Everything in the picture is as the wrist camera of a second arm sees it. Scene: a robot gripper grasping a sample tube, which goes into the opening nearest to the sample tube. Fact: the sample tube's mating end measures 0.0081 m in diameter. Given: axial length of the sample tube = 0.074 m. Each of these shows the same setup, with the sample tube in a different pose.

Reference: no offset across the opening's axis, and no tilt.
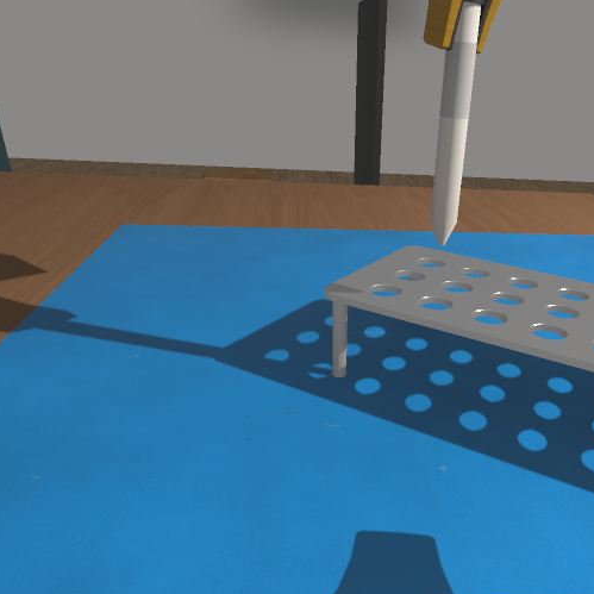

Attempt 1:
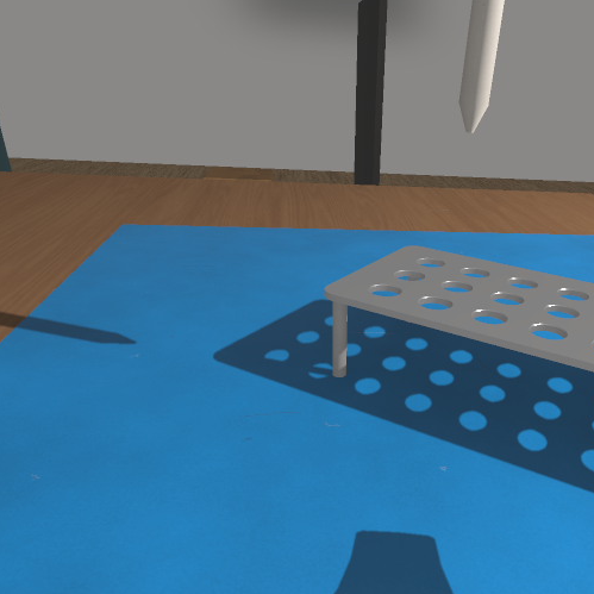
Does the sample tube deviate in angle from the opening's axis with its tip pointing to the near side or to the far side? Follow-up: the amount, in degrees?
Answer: 2° to the near side
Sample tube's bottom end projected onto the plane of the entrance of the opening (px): (449, 308)
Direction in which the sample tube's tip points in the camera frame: [-0.11, 0.90, 0.43]

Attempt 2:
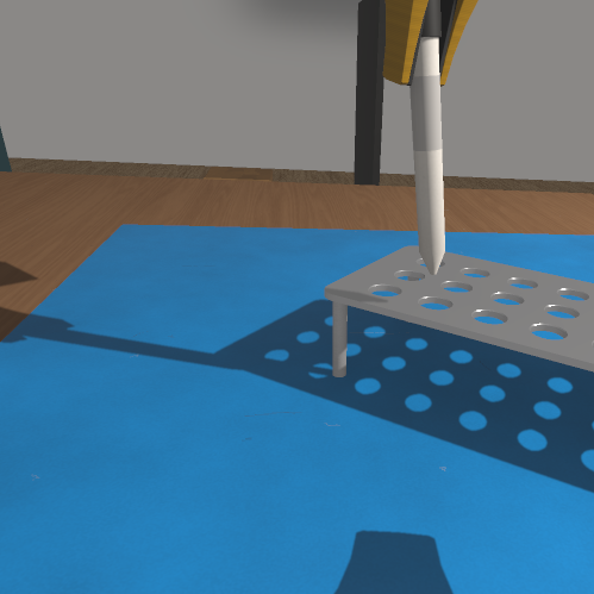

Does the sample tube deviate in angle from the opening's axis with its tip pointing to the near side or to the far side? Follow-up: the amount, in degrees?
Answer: 0°
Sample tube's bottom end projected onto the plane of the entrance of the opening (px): (429, 307)
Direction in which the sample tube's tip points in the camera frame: [0.06, 0.89, 0.45]

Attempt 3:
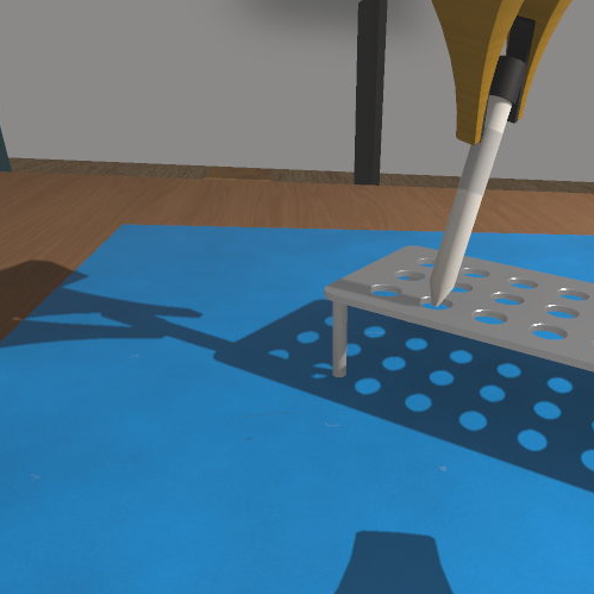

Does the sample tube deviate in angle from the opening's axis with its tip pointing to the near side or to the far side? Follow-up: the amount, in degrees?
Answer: 13° to the near side
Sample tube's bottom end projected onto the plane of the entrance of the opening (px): (434, 306)
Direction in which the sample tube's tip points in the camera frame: [-0.29, 0.93, 0.25]

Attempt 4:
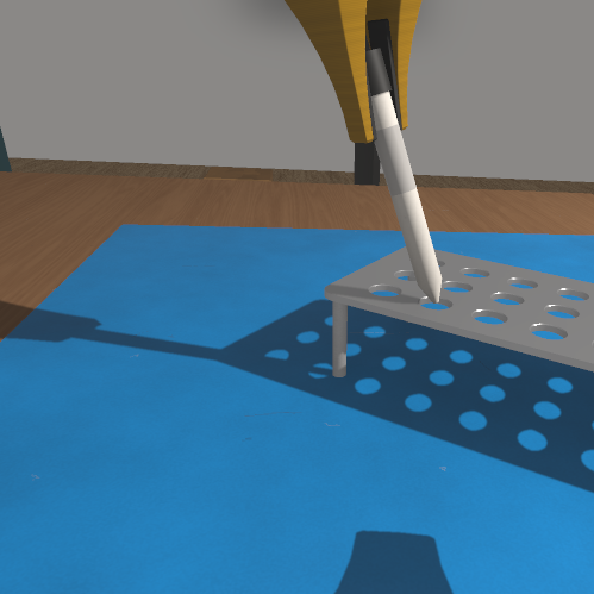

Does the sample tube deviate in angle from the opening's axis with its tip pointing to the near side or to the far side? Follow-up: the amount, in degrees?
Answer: 1° to the near side
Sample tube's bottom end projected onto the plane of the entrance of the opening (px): (435, 303)
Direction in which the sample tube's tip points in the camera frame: [0.28, 0.87, 0.40]

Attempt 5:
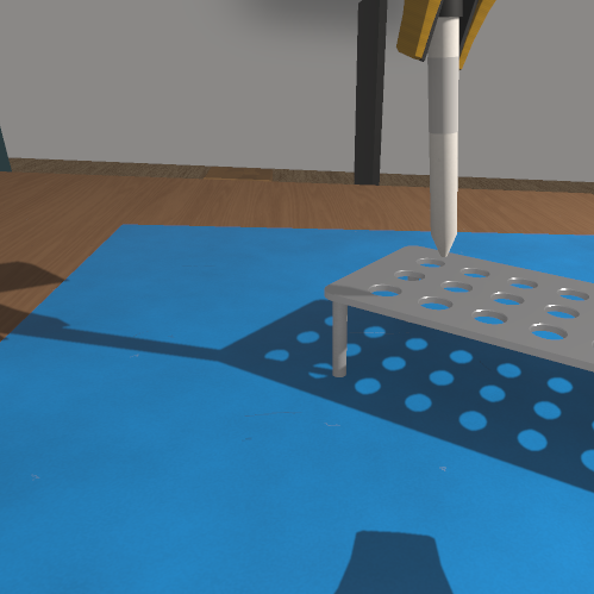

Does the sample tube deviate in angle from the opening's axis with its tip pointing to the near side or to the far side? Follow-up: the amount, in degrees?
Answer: 4° to the far side
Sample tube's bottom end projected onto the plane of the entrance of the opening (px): (438, 304)
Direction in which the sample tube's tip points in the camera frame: [0.03, 0.85, 0.52]
